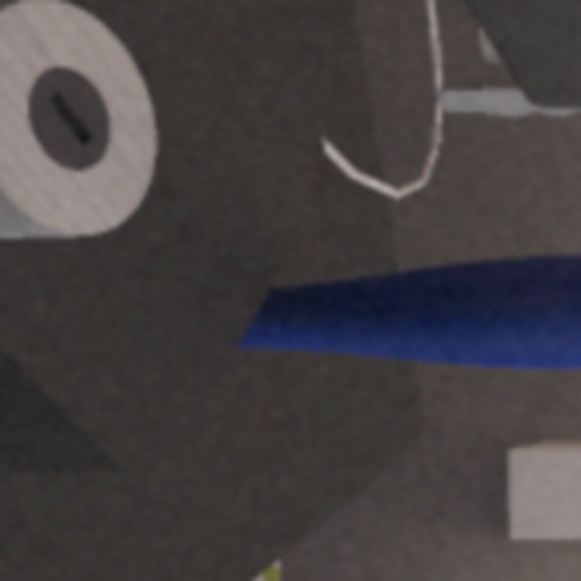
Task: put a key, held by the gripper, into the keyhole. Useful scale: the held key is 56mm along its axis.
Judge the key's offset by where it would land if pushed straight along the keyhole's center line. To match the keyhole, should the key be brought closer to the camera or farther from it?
Closer
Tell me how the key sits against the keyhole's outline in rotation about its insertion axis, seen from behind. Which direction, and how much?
Counterclockwise, 23.6 degrees
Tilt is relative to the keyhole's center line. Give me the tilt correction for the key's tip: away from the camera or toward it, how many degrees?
Toward the camera, 14.0°
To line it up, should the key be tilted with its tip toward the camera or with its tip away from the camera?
Tilt it 14.0° with its tip toward the camera.
